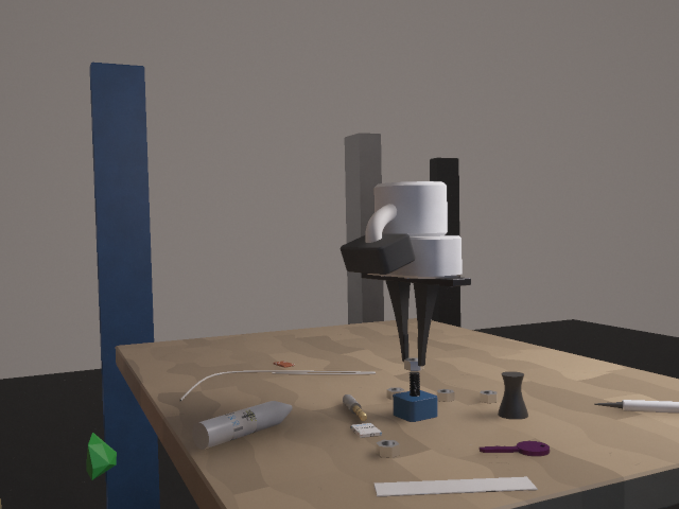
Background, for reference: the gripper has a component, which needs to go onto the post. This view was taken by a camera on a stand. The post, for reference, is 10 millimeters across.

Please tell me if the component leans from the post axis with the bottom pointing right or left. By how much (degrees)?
0°
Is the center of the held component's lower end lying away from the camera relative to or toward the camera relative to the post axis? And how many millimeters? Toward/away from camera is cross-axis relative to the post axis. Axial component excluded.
Unclear from this view: probably between 13.0 mm toward and 5.0 mm away. A closer look or another angle would help.
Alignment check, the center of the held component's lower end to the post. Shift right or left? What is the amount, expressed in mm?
Right, 0.2 mm
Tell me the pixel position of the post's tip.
(414, 372)
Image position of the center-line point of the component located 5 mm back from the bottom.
(414, 363)
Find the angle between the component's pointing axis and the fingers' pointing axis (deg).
1°
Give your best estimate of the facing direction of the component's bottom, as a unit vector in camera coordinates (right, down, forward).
[0.02, 1.00, 0.06]
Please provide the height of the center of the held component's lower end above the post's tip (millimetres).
3.3 mm
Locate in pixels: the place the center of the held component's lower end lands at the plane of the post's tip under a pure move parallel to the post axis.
(414, 372)
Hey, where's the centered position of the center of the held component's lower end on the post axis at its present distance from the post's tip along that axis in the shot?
(414, 368)
